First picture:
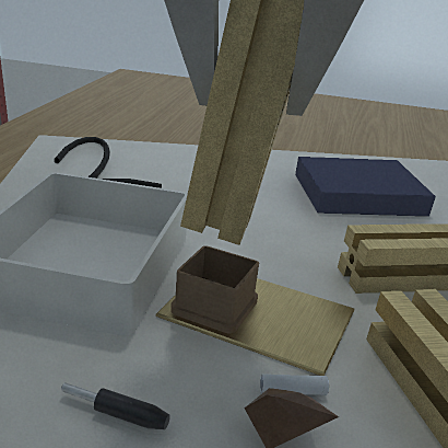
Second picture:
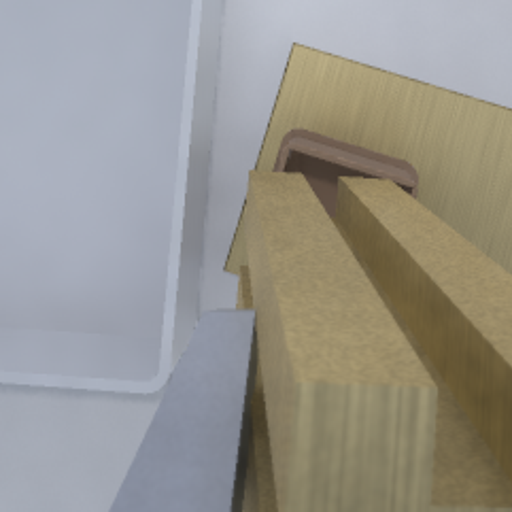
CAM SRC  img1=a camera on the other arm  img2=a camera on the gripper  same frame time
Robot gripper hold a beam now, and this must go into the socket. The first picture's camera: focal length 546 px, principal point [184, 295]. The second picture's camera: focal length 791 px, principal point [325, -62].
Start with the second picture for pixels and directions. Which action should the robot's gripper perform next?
Swing the beam's tail end 9° left, pivoting on its tip. Roll it 12° clockwise, as seen from its tail end. Move the beam 3.5 mm right and 1.1 mm down in the image. Then slide it straight in.
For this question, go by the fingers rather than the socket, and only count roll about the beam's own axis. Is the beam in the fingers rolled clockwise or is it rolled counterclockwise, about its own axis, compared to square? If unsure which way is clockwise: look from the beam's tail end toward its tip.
Clockwise
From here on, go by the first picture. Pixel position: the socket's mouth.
[218, 266]
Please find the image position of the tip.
[216, 222]
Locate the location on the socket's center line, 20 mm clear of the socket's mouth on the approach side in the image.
[222, 231]
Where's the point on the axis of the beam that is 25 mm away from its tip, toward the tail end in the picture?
[228, 176]
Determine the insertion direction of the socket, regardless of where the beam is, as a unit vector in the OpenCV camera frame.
[-0.06, 0.83, 0.55]
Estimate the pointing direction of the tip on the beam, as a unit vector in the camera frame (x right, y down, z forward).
[-0.20, 0.78, 0.59]
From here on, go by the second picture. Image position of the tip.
[314, 249]
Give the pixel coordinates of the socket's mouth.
[332, 232]
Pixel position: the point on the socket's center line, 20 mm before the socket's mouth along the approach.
[331, 250]
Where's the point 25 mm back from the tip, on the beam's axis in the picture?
[330, 284]
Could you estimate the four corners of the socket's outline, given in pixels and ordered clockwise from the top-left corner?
[289, 148], [413, 187], [376, 319], [250, 277]
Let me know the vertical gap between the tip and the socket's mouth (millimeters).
24.2
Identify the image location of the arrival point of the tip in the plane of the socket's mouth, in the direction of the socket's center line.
[317, 227]
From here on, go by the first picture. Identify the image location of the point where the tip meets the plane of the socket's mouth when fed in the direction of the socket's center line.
[212, 264]
